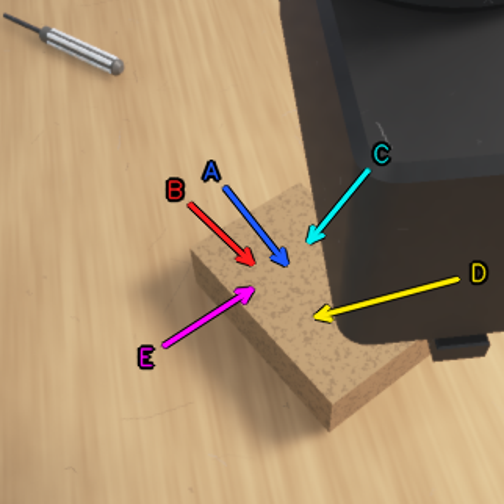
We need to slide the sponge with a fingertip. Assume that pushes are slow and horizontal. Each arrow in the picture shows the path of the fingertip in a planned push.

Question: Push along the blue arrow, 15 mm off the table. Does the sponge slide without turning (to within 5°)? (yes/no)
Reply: yes
